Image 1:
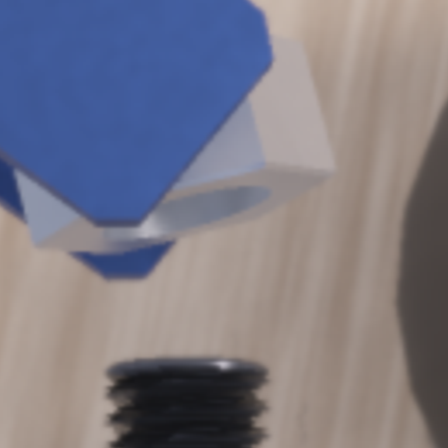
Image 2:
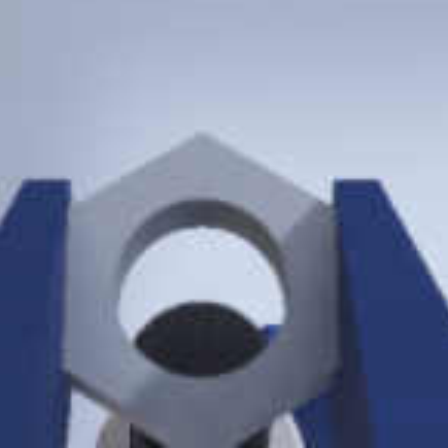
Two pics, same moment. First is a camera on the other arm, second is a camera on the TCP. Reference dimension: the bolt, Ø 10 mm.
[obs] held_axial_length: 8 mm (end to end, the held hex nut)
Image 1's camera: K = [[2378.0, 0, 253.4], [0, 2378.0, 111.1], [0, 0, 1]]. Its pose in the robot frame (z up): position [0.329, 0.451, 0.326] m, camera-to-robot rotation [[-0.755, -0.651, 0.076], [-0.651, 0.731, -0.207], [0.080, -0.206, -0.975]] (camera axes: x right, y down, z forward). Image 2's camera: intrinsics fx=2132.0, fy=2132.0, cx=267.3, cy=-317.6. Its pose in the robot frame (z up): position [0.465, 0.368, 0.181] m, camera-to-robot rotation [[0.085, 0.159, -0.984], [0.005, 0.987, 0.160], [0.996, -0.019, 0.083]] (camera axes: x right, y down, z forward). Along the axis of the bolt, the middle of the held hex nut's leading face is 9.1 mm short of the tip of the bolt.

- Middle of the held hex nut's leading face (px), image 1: [186, 213]
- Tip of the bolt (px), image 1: [186, 366]
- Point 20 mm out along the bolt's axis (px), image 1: [185, 34]
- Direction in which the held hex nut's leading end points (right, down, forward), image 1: [0.25, 0.94, -0.22]
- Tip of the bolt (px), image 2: [200, 368]
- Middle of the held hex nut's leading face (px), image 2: [201, 311]
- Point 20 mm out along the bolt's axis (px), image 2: [202, 235]
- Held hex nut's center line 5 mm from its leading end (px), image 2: [201, 297]
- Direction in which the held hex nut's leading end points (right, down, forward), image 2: [-0.03, 0.44, 0.90]
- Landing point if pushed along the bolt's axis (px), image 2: [200, 367]
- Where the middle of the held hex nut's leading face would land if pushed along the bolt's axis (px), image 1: [187, 366]

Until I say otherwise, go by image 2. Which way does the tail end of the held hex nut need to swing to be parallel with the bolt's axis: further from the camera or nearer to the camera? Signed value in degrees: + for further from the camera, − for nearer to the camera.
+14

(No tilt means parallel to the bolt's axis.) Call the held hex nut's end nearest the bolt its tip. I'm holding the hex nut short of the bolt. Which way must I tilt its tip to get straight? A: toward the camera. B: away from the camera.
A
